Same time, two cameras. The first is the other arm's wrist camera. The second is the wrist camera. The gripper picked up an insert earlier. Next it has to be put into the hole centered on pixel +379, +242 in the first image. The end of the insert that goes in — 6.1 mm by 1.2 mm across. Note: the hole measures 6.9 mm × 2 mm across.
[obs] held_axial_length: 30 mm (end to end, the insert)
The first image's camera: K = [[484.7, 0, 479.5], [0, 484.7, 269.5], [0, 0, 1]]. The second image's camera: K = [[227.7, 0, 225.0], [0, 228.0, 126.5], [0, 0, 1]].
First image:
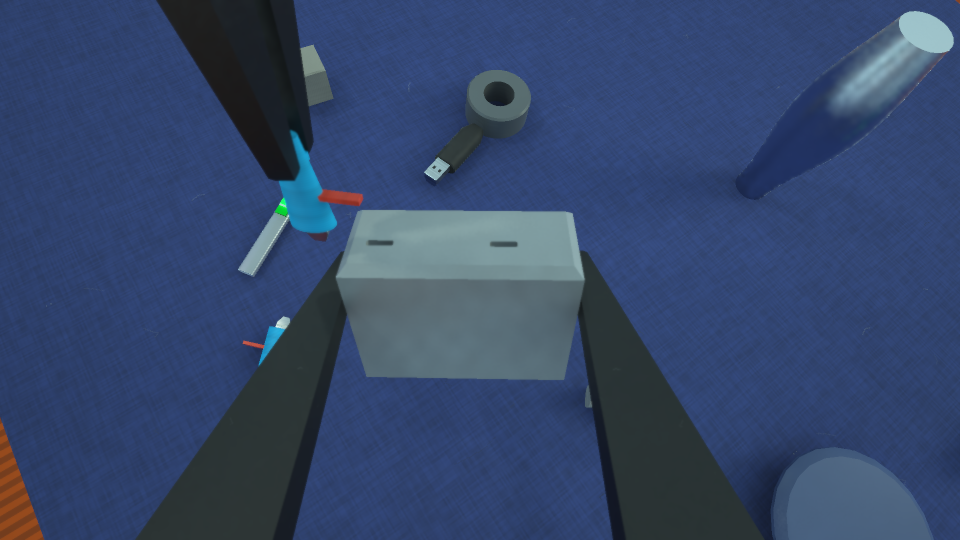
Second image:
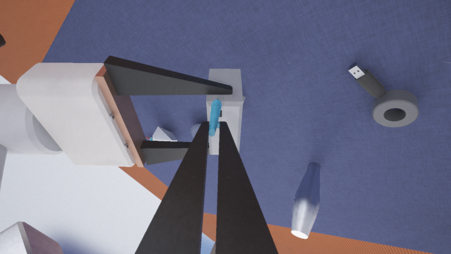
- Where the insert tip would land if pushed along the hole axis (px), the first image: (322, 247)
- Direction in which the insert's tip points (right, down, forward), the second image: [0.08, -0.71, 0.70]
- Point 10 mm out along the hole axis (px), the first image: (373, 211)
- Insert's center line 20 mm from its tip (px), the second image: (213, 120)

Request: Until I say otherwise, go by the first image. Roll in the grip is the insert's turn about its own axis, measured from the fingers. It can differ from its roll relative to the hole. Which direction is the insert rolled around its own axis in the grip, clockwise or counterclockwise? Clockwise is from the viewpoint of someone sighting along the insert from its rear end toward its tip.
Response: Clockwise

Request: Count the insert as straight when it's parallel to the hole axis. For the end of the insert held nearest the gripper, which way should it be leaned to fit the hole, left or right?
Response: right

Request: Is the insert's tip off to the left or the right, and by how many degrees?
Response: The right, 2°
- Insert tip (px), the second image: (217, 100)

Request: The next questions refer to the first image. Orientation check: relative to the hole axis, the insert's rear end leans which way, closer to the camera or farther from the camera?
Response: Closer

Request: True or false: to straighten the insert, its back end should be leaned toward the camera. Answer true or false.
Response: false
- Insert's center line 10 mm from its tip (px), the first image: (309, 209)

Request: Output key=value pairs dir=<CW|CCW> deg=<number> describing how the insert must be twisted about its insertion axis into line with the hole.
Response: dir=CCW deg=10
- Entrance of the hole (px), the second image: (220, 113)
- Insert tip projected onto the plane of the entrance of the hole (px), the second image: (217, 98)
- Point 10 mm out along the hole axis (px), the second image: (220, 123)
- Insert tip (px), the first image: (320, 240)
